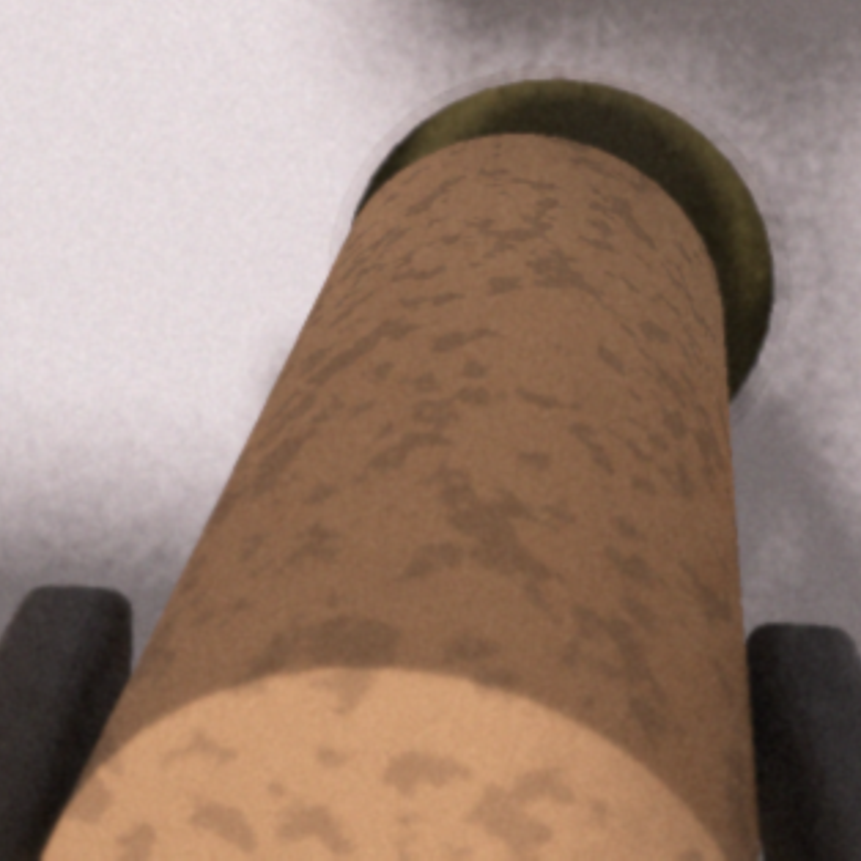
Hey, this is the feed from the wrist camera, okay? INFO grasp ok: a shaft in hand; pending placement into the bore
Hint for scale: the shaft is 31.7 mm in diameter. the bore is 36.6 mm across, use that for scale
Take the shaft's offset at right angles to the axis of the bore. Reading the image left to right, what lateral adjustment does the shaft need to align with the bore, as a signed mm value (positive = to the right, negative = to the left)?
+2.2 mm
